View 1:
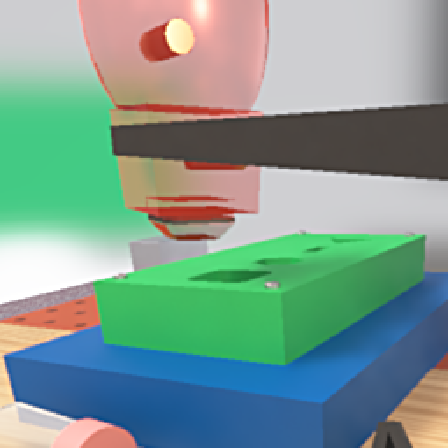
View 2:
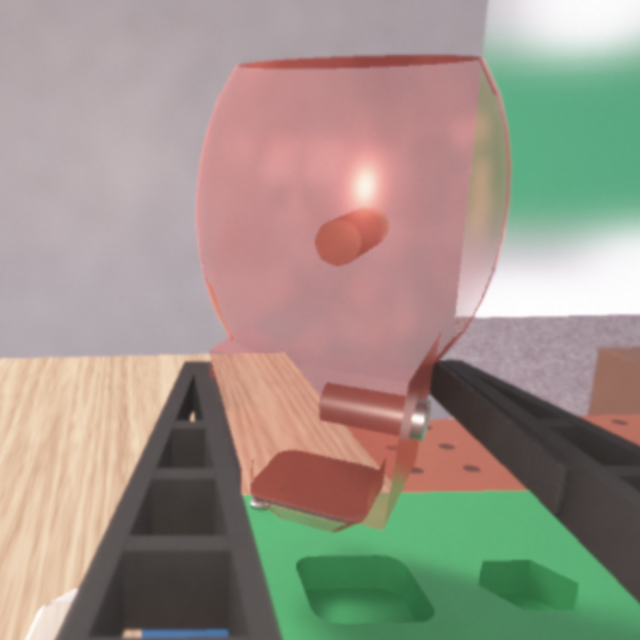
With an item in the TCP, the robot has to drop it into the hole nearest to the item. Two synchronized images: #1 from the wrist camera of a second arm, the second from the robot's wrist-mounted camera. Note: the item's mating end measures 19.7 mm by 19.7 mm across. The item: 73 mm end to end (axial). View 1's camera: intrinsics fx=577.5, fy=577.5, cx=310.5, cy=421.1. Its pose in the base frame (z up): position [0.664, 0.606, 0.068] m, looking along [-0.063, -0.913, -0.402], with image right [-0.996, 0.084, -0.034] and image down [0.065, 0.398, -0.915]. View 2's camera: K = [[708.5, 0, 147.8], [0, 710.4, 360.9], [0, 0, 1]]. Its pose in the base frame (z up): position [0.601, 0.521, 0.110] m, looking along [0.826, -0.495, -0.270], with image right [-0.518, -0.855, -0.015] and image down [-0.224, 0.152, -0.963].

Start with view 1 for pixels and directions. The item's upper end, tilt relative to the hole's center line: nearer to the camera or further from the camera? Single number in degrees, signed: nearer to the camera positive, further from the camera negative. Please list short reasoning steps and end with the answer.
Leading end at (192,237)
50 mm back along its center line: (179,21)
If it were straight, that would be at (168,22)
The difference has a component of 1.2 px nearer to the camera
At about 0.99 px/mm, that's 1.2 / 0.99 = 1.2 mm
Its upper end leans asin(1.2 / 50) = 1° that way, so its leading end points further from the camera
Answer: 1
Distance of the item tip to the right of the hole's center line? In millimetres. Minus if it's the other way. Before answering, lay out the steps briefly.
Leading end at (192,237), hole at (230,275)
Gap along the axis ≈ 11.2 mm
Pushed straight in, it lands at (197,278)
Its miss has a component of 33.6 px to the left
Scale that way ≈ 3.52 px/mm
Offset = 33.6 / 3.52 = 9.5 mm
Answer: -9.5
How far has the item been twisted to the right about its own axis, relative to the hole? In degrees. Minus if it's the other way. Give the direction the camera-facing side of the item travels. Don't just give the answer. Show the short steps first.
Across its leading end, its midline runs from (171,238) to (212,236)
Matched to the hole, that would run from (178,239) to (205,235)
So it's rolled about 30° to the left
Answer: -30
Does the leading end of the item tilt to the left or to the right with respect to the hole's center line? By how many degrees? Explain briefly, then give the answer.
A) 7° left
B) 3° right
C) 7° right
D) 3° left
Leading end at (192,237)
50 mm back along its center line: (179,21)
If it were straight, that would be at (168,22)
The difference has a component of 11.0 px to the right
At about 4.21 px/mm, that's 11.0 / 4.21 = 2.6 mm
Its upper end leans asin(2.6 / 50) = 3° that way, so its leading end points to the left
Answer: D
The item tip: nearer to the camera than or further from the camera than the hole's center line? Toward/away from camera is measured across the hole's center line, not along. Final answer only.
nearer
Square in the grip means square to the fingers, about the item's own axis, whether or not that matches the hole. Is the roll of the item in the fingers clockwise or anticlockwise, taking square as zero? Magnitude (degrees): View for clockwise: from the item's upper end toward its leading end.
clockwise, 30°
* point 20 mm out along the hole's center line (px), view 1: (224,201)
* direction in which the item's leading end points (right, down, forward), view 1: [-0.02, 0.91, 0.42]
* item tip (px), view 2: (315,509)
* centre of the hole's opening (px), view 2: (361,586)
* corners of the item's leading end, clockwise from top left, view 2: (293,486), (359,502), (340,535), (270,516)
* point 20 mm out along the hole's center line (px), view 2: (369,479)
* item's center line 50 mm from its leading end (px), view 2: (339,222)
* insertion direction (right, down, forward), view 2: [0.01, 0.96, 0.27]
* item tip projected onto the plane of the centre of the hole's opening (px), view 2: (312,565)
